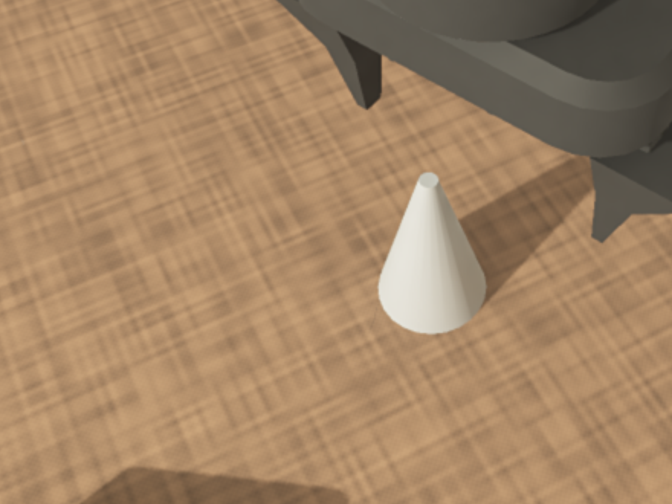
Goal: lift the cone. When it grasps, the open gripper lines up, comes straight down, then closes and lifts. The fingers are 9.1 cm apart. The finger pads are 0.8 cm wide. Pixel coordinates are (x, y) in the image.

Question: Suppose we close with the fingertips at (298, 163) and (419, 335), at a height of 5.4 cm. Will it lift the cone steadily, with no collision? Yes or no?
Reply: No
